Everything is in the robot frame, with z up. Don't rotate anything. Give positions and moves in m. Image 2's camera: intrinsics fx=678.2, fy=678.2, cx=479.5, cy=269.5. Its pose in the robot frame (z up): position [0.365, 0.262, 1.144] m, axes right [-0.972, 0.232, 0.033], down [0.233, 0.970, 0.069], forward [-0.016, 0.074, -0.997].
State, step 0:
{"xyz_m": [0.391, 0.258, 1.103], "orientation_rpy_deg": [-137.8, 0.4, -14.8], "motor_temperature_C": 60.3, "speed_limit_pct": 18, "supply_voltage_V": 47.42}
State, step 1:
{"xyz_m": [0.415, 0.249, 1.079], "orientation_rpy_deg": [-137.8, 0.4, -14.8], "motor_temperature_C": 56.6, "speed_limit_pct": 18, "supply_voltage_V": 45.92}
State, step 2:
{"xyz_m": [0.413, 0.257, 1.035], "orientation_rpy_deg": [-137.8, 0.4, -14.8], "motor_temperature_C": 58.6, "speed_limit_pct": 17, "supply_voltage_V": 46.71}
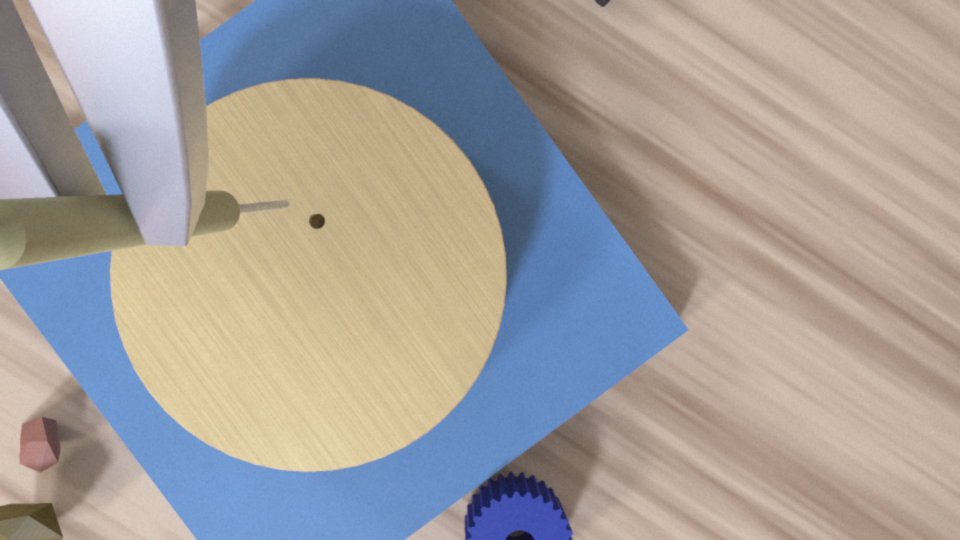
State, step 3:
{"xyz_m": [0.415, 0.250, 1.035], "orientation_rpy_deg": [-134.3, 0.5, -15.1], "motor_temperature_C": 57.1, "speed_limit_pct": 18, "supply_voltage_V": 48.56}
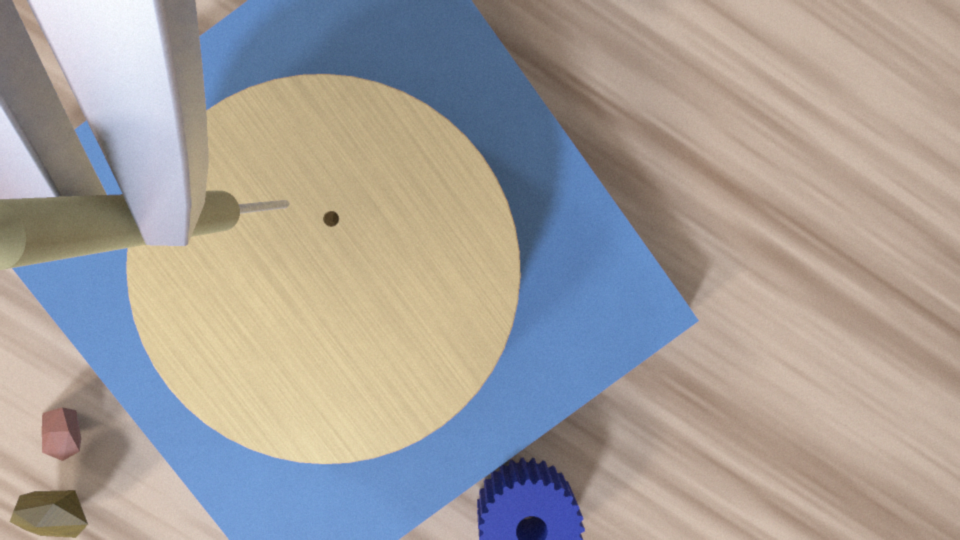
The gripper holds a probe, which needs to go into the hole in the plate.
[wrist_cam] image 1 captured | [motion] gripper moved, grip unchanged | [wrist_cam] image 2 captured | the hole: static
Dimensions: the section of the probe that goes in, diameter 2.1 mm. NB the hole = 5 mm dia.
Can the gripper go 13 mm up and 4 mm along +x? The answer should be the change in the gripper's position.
[0.004, 0.000, 0.013]
